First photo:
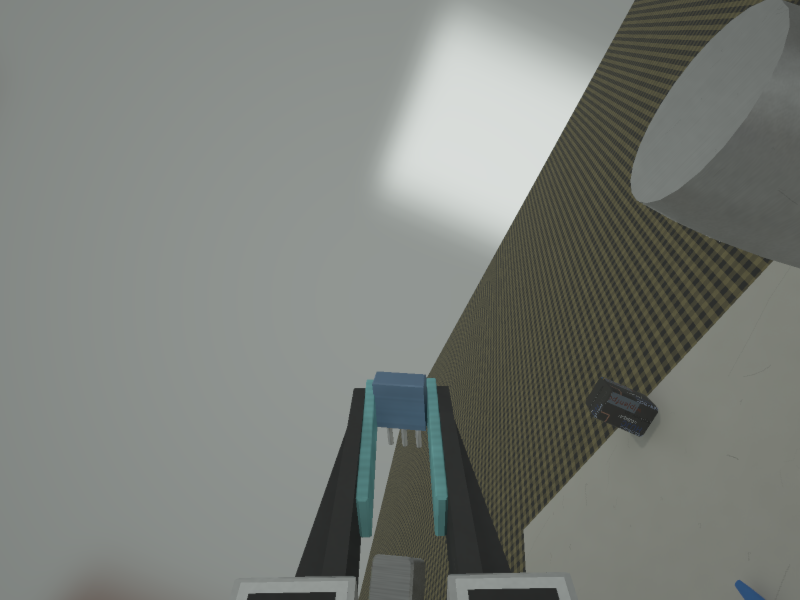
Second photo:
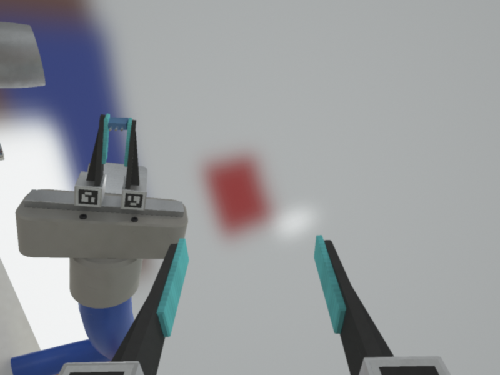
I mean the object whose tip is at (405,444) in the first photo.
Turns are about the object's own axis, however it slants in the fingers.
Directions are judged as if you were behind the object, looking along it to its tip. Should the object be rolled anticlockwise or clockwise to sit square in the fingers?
anticlockwise

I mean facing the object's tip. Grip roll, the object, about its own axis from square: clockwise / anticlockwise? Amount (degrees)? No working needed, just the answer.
anticlockwise, 11°

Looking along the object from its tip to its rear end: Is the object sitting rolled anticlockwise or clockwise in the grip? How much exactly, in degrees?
anticlockwise, 11°
